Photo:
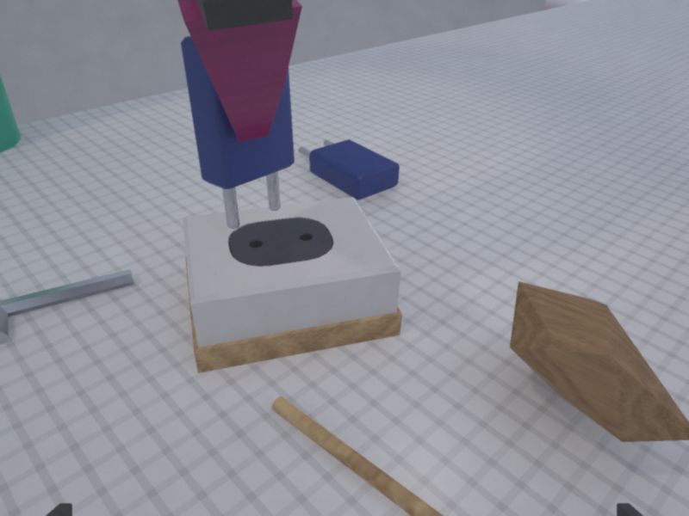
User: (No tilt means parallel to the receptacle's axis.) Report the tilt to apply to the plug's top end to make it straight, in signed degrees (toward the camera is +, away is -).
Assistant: +5°

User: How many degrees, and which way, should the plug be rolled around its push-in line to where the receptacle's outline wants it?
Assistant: 32° clockwise.

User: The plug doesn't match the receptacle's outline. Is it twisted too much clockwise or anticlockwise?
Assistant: anticlockwise

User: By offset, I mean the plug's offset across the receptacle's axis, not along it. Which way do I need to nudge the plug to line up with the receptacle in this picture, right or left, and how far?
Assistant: Right, 8.8 mm

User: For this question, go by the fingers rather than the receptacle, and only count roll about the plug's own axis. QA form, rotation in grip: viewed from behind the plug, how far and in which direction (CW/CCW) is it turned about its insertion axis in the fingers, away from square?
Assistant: 30° CCW

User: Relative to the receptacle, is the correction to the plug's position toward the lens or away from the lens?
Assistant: Away from the lens

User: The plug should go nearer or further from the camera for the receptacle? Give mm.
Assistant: Further, 1.4 mm.
